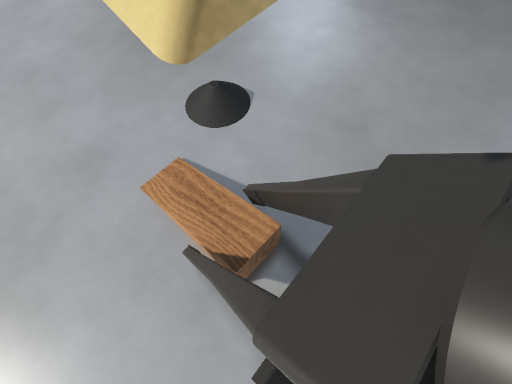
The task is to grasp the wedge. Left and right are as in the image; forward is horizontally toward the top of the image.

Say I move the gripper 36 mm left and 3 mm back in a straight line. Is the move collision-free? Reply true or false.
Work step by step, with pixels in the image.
Path of the gripper's tip: (222, 222) to (170, 226)
Height above the table: 13 mm to 13 mm
After 10 mm, a finger hits the wedge at (228, 190).
Answer: false
